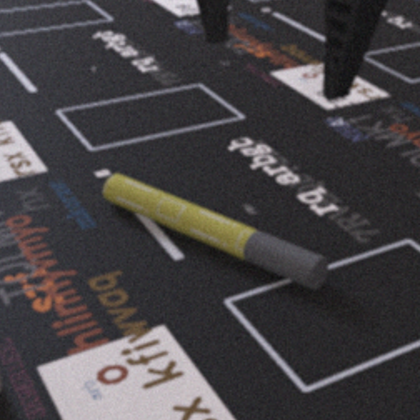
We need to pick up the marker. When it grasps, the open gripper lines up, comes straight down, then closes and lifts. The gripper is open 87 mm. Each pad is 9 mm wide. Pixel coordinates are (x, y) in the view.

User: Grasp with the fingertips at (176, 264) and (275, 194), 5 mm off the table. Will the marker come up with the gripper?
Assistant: Yes.
